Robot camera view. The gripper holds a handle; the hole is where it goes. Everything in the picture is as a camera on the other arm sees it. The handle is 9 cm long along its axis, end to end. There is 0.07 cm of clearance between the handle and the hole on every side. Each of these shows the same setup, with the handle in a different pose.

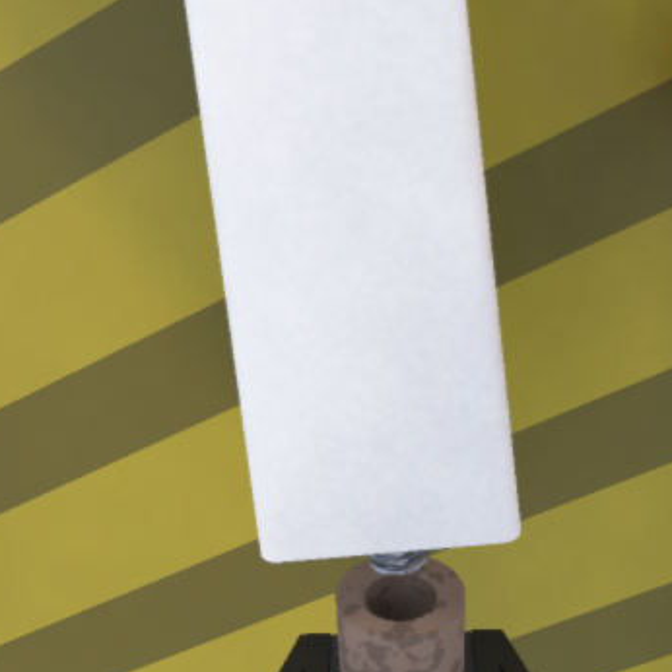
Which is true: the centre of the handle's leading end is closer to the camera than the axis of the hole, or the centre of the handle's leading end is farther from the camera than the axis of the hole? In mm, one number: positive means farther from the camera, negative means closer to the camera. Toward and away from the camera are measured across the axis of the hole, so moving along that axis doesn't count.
-0.2
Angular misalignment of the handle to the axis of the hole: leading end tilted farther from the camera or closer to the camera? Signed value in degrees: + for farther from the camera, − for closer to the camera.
-1
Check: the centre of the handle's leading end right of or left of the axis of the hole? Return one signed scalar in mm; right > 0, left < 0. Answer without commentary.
-0.1

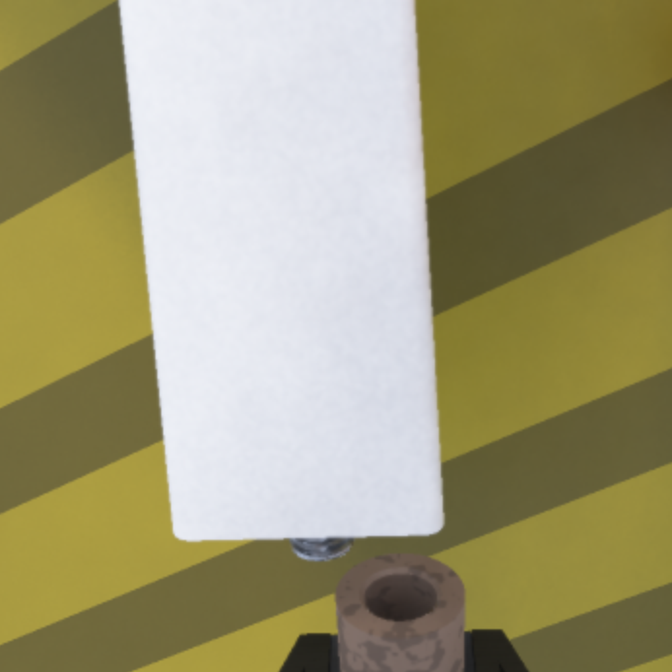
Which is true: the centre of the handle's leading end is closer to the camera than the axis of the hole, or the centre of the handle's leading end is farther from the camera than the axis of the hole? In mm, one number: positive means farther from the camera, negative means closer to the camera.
-1.3
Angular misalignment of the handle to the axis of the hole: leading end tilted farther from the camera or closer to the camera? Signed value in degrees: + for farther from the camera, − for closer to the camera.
0
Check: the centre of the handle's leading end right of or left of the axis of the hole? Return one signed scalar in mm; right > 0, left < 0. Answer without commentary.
-9.3

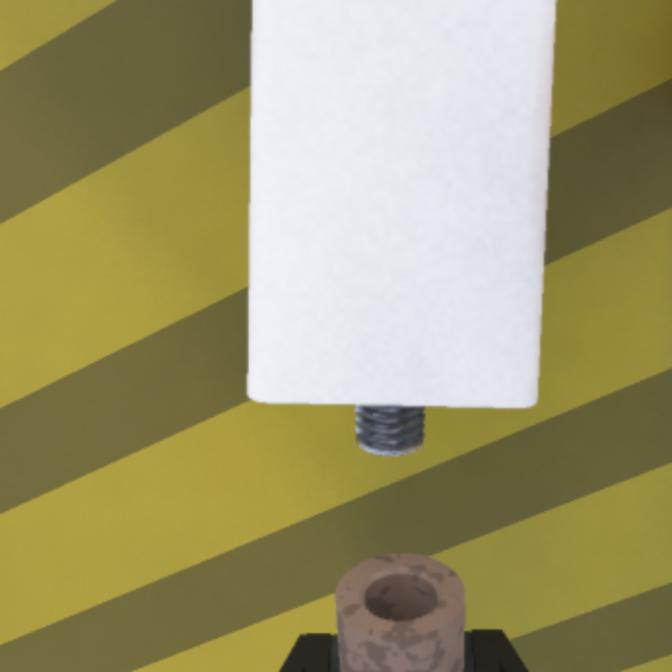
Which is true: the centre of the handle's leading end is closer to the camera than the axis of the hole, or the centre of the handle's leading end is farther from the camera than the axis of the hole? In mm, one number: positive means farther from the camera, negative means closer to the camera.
-1.2
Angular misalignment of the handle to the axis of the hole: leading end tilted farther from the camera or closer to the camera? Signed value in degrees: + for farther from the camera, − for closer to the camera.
-3
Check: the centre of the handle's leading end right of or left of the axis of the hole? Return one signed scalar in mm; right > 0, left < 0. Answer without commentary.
-0.8

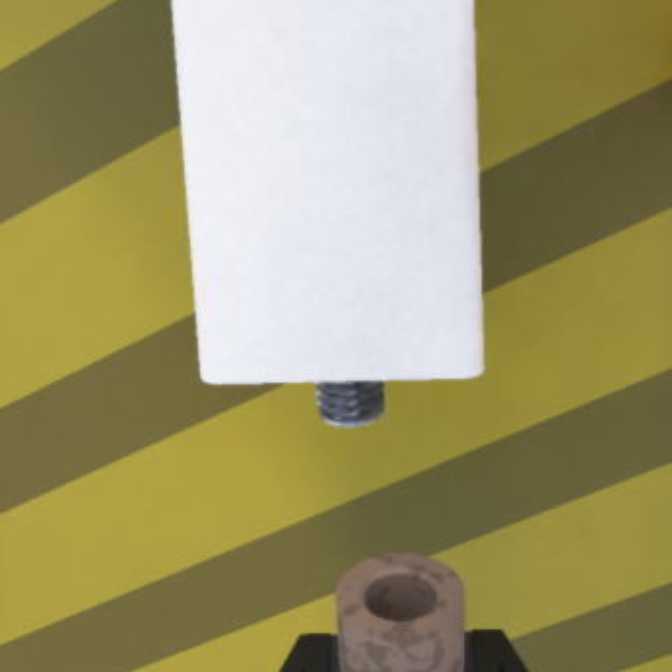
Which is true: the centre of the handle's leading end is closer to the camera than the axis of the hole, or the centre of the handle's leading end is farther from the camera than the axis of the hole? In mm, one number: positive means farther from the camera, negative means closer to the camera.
2.6
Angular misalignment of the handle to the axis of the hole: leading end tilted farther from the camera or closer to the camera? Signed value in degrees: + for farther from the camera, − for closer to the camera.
0
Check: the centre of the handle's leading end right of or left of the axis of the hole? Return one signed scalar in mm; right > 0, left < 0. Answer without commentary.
-5.1

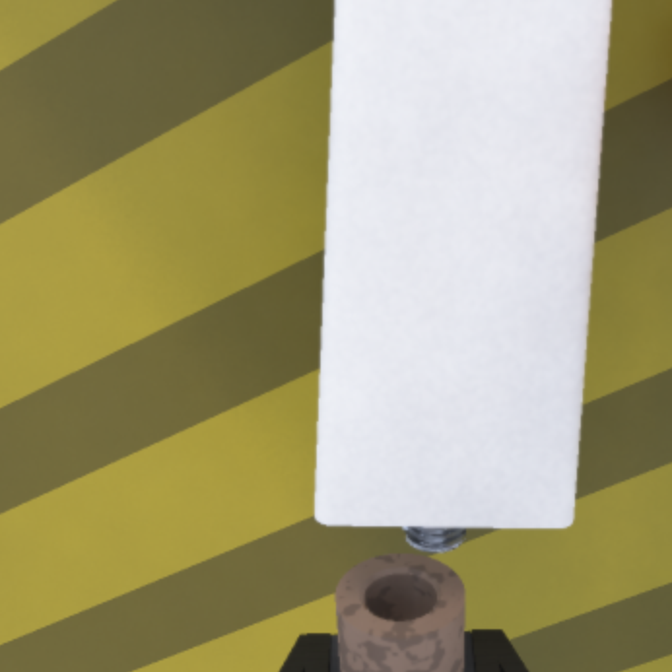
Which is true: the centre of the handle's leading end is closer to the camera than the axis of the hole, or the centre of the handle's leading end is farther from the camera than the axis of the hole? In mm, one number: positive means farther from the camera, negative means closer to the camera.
1.7
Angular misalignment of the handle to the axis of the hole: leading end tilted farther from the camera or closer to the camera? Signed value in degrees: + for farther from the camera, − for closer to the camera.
-1
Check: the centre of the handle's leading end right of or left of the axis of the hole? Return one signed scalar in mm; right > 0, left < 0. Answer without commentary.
4.3

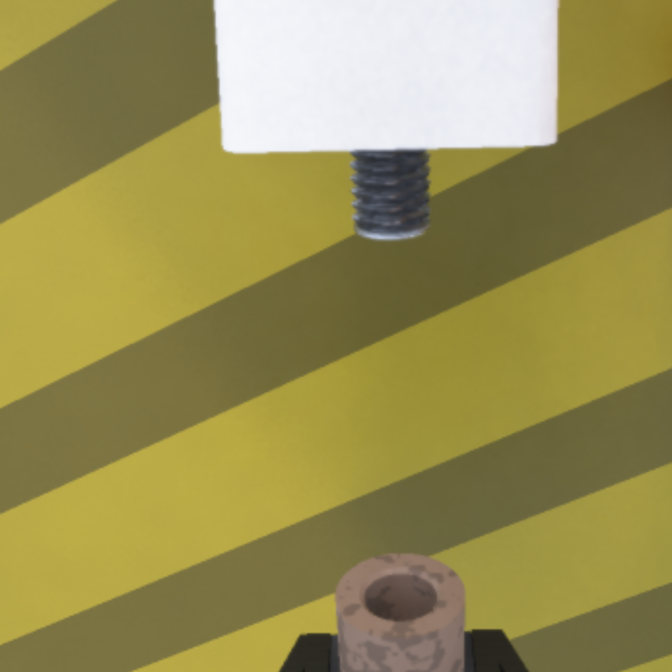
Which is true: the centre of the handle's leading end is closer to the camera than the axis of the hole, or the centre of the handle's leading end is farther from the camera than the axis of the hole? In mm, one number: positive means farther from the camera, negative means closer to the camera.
0.0
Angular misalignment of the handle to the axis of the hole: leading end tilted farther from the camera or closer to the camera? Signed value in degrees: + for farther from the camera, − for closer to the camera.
0
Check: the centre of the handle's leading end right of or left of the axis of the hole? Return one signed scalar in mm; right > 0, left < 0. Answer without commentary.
0.0

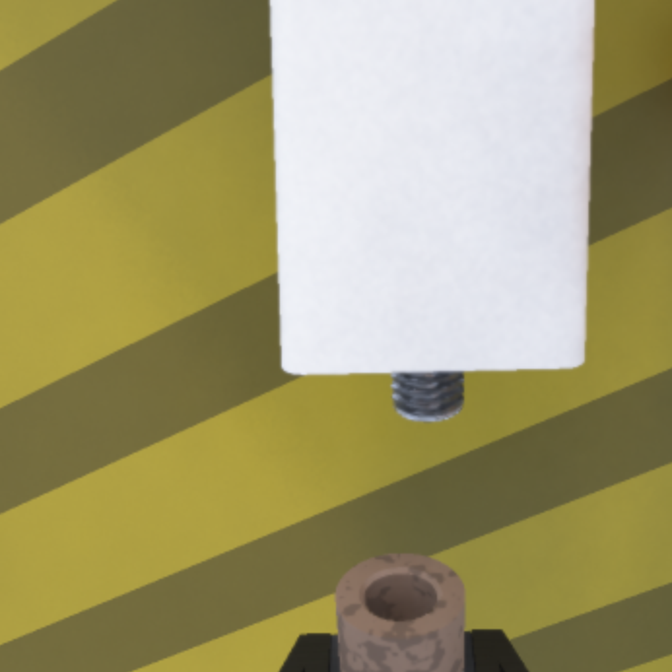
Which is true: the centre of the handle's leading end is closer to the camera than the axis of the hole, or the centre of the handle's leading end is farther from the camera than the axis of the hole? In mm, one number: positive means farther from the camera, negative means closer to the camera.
-2.3
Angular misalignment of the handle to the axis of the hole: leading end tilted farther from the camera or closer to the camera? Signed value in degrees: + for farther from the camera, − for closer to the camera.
0
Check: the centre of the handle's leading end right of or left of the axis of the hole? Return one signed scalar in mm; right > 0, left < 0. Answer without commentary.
3.6

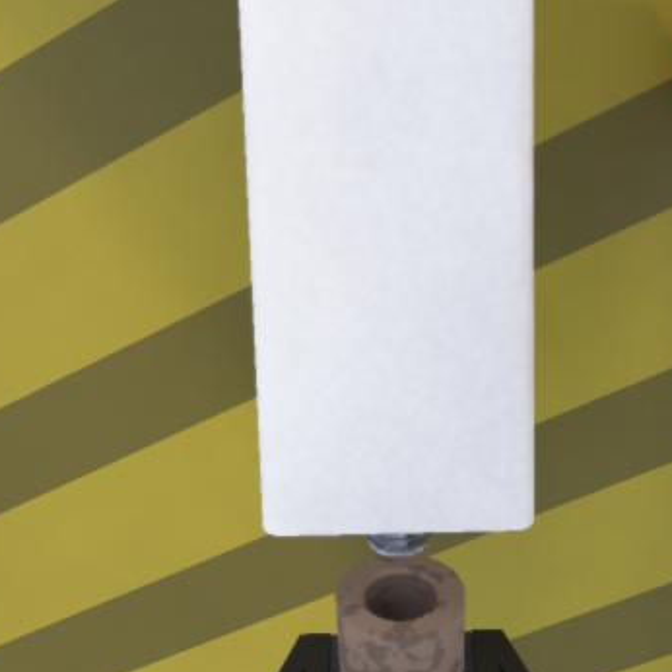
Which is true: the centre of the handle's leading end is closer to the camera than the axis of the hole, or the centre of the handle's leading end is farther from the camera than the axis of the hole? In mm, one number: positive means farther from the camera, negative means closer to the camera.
-1.8
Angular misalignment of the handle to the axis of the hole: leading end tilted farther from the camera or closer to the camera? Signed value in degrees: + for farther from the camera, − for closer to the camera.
0
